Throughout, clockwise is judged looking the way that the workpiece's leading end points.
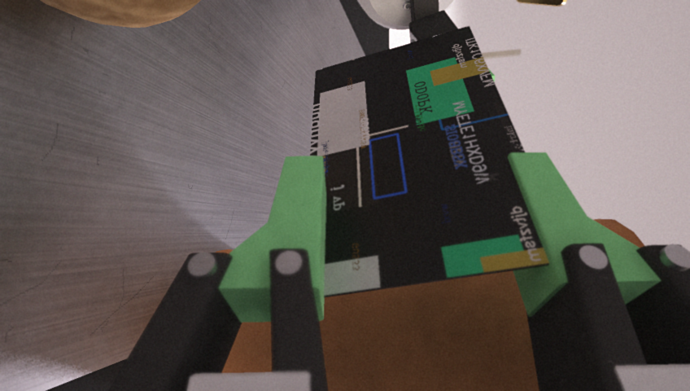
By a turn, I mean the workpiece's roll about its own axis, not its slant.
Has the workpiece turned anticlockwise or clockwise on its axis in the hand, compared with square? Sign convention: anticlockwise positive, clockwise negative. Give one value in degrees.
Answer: 17.0
